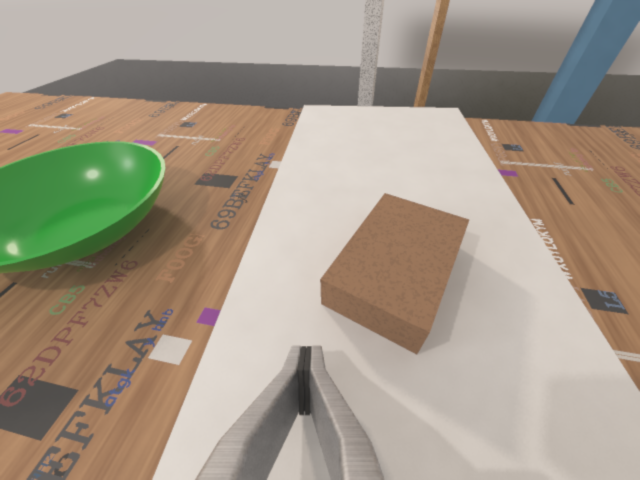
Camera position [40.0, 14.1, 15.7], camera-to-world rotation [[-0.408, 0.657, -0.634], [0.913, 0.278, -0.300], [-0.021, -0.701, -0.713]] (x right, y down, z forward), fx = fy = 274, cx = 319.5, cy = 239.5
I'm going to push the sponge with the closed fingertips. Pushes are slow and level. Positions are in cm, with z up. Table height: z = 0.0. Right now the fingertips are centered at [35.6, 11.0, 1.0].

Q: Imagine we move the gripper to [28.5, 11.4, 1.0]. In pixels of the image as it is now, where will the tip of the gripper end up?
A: [357, 268]

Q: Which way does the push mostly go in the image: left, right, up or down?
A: up

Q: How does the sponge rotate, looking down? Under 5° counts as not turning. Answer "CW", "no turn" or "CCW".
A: CW
